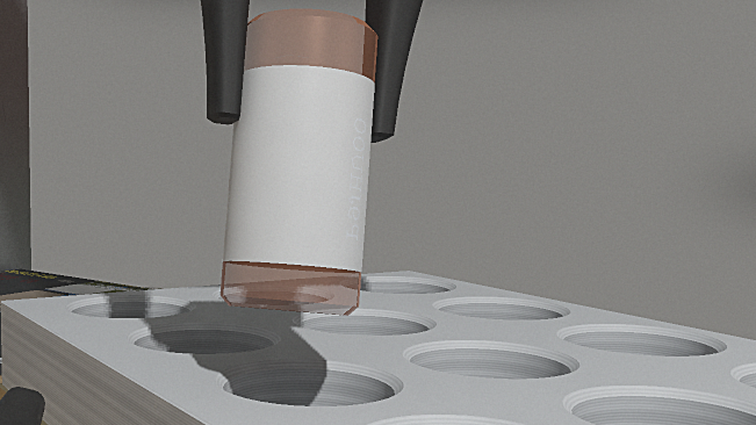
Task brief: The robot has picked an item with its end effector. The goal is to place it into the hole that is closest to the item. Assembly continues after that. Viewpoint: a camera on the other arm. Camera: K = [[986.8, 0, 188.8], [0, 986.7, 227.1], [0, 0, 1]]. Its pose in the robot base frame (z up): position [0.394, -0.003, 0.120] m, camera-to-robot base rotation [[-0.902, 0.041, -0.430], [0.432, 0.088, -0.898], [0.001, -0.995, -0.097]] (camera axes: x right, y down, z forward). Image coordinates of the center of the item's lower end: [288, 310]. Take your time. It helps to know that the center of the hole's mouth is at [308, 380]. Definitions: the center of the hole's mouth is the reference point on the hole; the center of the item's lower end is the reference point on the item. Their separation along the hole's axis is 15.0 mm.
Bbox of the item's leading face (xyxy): [229, 305, 348, 315]
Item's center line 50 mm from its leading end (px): [306, 74]
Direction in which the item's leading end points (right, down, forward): [-0.08, 0.99, -0.07]
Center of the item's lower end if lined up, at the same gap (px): [309, 310]
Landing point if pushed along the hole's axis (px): [287, 381]
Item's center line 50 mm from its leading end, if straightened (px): [291, 67]
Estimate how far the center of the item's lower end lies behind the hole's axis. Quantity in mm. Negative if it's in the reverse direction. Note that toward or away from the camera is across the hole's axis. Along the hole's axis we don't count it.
-1.2
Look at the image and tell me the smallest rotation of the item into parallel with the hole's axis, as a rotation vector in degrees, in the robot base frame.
[-7, 8, 0]
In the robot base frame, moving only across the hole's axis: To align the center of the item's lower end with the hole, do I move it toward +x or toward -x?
-x
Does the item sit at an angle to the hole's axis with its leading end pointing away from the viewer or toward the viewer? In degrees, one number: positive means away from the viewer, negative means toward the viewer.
-10
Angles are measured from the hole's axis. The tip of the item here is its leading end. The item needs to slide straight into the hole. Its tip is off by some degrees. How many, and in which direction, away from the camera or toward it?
10 degrees, toward the camera.
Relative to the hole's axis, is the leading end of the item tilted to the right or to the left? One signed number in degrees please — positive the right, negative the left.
-4
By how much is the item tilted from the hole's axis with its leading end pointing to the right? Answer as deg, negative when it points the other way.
-4
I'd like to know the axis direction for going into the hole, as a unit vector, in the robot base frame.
[0.00, 0.00, -1.00]
